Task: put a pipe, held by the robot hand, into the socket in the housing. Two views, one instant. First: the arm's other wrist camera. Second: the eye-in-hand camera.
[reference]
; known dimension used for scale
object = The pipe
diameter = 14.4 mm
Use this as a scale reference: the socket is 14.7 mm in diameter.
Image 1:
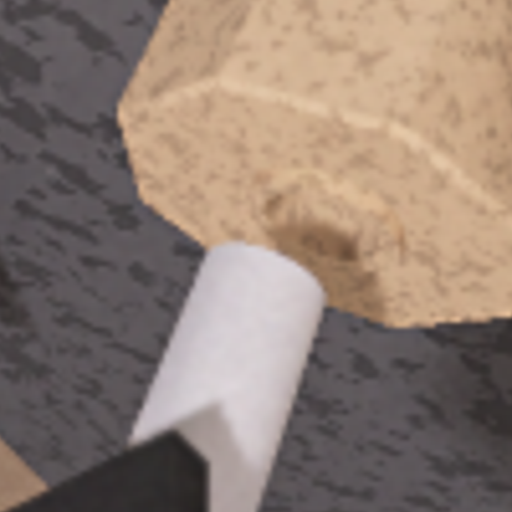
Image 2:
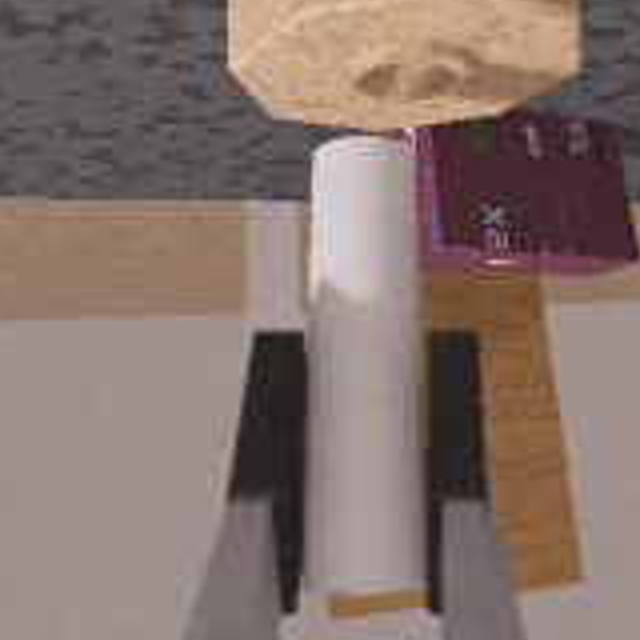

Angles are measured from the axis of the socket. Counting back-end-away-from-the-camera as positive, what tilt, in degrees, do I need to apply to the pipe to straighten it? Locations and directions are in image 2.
4 degrees
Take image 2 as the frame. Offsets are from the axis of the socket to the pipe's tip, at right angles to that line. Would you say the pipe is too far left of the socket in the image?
Yes
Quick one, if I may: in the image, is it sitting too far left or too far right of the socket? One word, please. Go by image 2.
left
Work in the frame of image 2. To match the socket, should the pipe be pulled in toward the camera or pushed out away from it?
Pushed out
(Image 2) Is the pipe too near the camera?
Yes
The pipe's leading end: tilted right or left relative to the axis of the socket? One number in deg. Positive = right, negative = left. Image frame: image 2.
3
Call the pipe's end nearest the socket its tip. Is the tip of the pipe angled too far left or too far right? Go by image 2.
Too far right
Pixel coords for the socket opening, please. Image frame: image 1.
[320, 227]
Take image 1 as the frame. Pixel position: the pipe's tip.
[264, 281]
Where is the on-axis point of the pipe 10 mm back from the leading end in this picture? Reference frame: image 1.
[234, 362]
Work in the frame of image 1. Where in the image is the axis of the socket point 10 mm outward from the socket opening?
[294, 303]
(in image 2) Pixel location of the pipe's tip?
[364, 156]
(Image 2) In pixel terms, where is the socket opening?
[405, 80]
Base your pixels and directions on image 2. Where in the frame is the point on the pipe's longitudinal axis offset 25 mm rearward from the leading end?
[365, 346]
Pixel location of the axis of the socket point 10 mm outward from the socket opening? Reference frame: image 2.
[411, 146]
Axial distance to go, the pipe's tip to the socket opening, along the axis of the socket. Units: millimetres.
11.2 mm
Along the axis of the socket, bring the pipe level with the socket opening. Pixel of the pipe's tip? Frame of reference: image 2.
[359, 81]
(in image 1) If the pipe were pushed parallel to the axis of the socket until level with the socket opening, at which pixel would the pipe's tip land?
[296, 196]
